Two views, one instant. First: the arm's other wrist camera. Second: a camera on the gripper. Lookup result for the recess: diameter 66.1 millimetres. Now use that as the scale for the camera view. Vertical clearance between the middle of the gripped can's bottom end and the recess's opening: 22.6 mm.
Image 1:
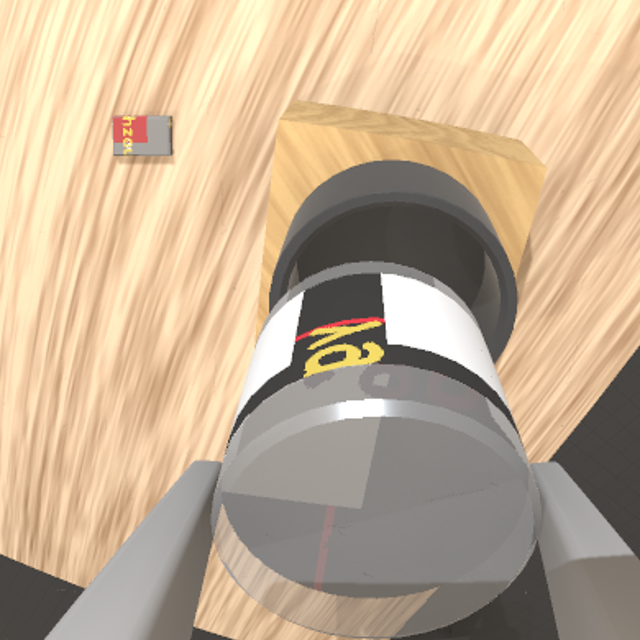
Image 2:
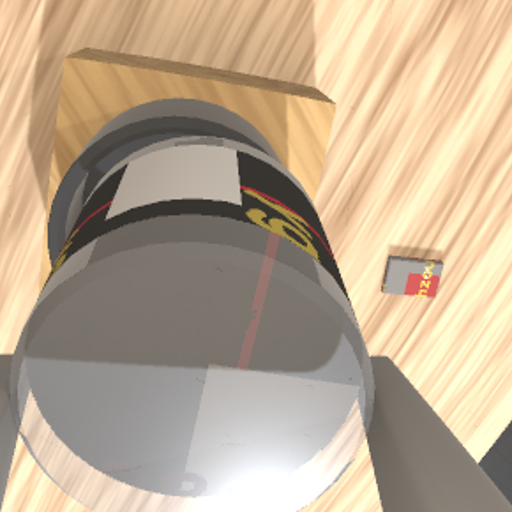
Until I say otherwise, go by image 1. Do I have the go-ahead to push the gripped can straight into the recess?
Not yet. Swing the gripped can's tail end 3° to the far side, pivoting on its leading end. Move the gripped can 7 mm right and 6 mm to the near side. Then guide it straight in.
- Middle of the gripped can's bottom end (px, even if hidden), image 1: (370, 367)
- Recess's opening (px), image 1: (393, 311)
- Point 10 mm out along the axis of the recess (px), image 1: (394, 327)
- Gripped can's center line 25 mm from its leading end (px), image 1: (372, 418)
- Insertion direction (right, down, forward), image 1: [0.00, -0.55, 0.83]
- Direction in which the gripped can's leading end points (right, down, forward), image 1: [-0.03, -0.51, 0.86]
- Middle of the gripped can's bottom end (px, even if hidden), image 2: (199, 255)
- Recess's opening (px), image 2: (175, 245)
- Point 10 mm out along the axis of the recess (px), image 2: (174, 258)
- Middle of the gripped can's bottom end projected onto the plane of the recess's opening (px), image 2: (199, 226)
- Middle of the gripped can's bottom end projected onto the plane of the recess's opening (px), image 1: (370, 328)

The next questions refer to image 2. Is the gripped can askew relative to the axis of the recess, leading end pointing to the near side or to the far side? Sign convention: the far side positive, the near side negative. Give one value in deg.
-3

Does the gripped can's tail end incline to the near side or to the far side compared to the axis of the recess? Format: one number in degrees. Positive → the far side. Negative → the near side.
3

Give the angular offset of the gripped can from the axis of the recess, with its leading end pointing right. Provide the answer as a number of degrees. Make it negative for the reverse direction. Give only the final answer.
1

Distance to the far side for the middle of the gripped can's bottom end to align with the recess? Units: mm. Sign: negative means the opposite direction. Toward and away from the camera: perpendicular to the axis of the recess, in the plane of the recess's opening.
6

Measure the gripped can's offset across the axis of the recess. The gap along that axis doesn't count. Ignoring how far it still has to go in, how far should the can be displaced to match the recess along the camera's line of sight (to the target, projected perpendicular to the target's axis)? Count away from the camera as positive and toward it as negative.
+6 mm
